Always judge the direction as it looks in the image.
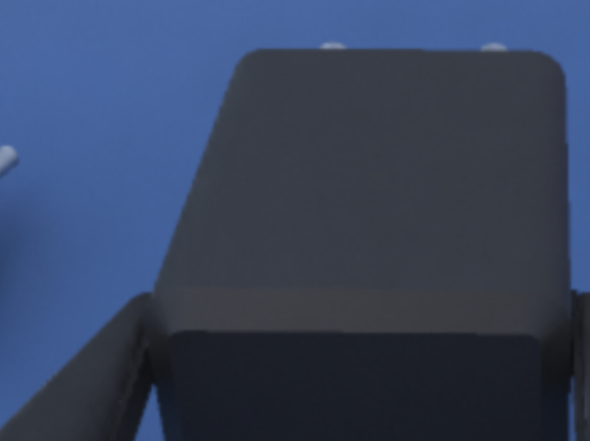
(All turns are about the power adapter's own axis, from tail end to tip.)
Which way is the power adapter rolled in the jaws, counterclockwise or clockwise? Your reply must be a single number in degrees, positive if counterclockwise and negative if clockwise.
0.0
